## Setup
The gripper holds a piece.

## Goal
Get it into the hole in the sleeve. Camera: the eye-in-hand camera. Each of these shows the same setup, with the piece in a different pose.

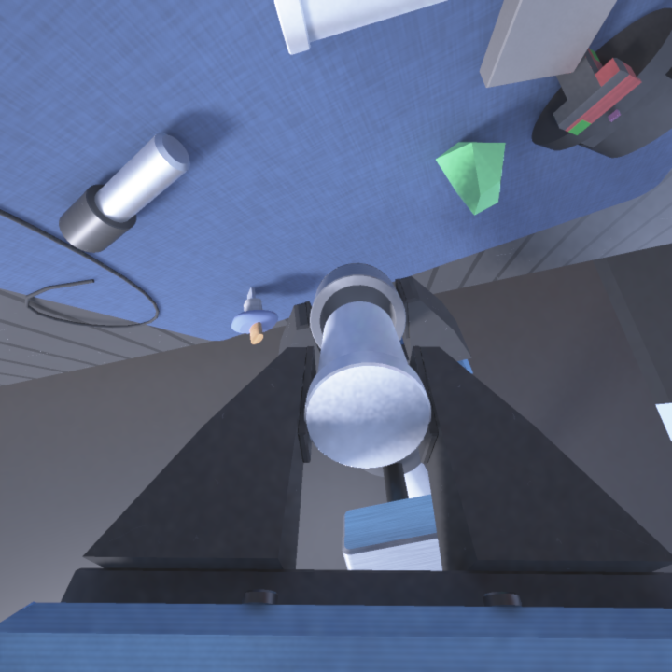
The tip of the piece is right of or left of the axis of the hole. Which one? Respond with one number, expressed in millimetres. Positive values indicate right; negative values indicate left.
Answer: 0.0

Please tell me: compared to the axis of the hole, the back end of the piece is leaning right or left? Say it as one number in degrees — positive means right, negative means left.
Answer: 0

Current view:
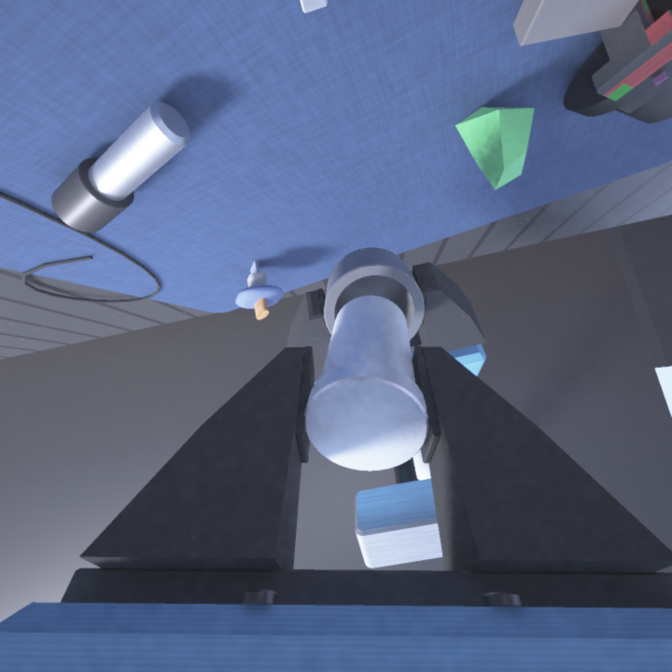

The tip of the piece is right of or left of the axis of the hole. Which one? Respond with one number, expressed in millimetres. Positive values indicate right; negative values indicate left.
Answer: -2.0

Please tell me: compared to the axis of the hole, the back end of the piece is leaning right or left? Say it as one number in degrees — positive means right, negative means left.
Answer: -5

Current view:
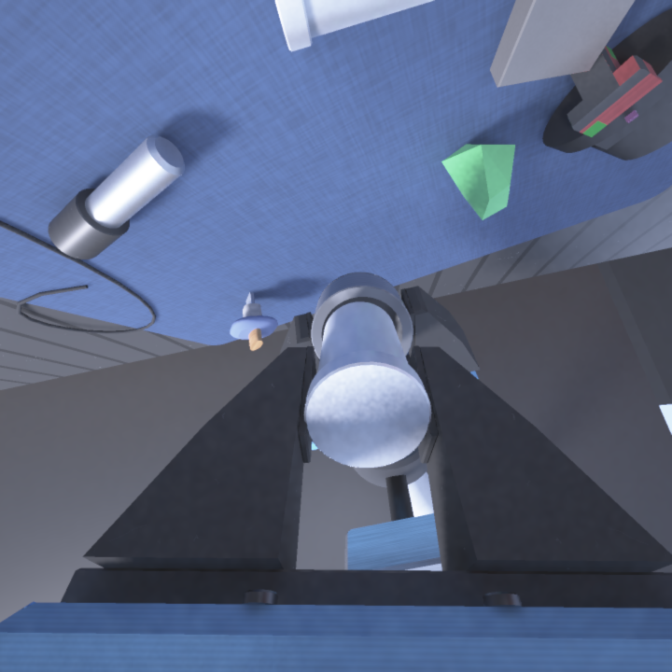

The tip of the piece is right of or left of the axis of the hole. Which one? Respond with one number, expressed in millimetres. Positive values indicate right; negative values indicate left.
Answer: -0.9

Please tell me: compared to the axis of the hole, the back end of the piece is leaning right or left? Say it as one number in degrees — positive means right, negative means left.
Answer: 0
